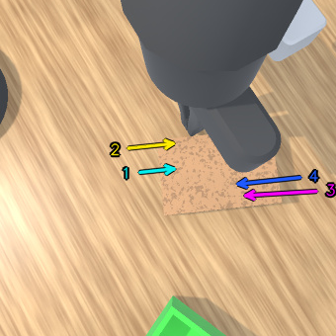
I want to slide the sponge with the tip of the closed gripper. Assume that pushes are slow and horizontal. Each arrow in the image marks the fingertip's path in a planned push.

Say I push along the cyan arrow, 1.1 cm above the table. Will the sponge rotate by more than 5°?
No.
